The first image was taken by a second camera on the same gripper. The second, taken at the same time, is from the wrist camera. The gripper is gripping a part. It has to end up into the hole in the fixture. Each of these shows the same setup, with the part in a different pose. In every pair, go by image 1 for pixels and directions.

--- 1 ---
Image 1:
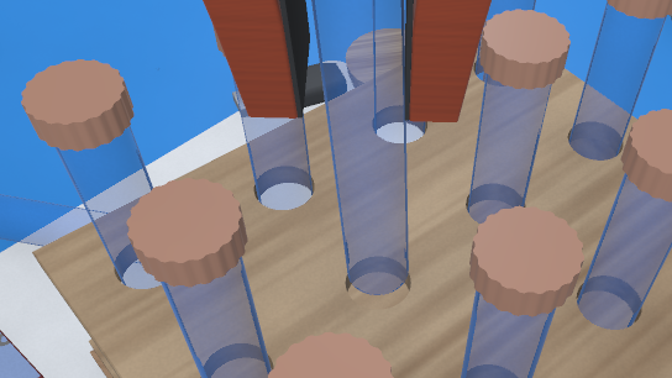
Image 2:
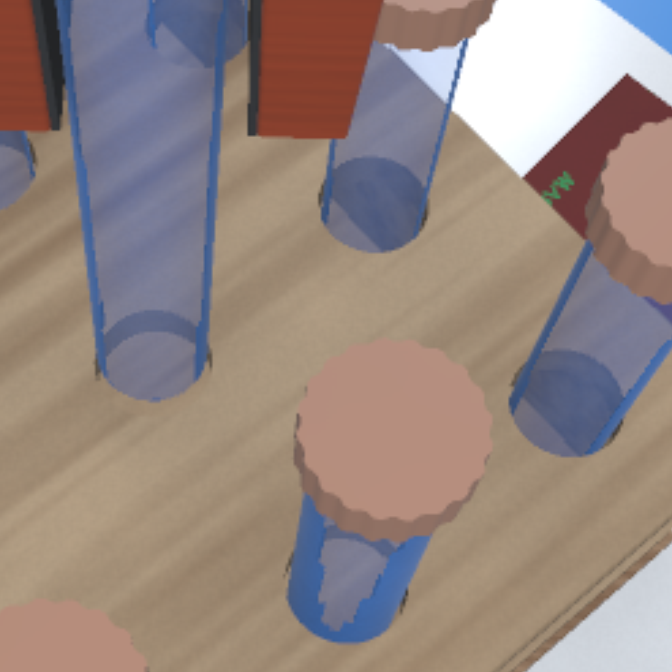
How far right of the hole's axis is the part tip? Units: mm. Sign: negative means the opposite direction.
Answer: 0

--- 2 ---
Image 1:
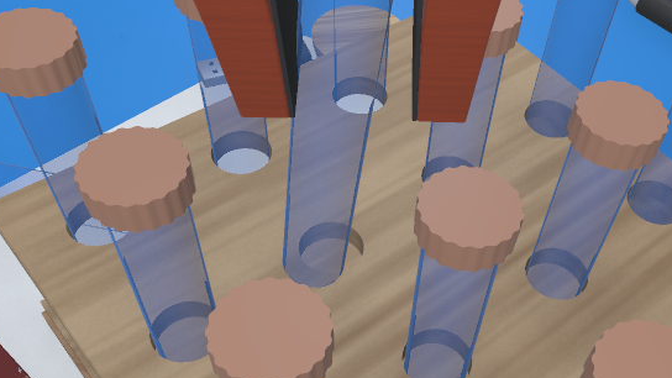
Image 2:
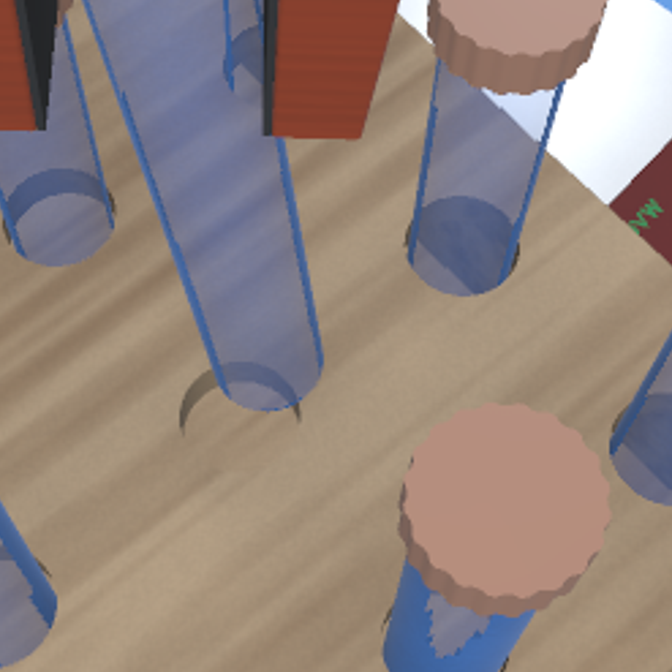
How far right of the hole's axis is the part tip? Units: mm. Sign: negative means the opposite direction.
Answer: -5

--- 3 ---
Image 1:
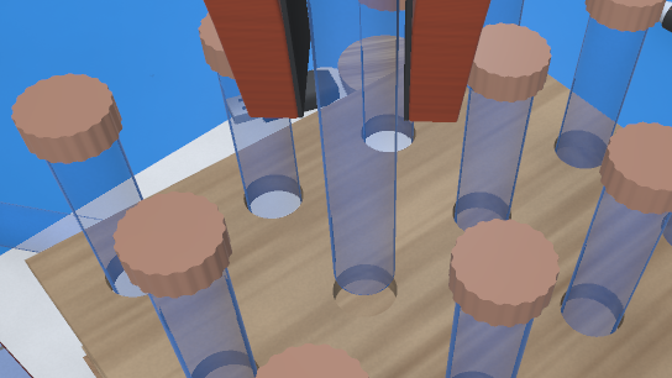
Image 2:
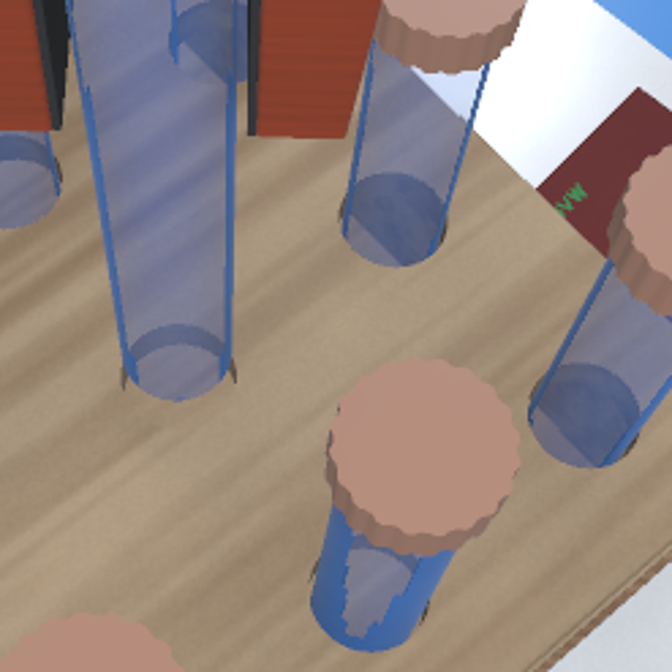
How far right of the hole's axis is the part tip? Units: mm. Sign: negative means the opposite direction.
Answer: 0
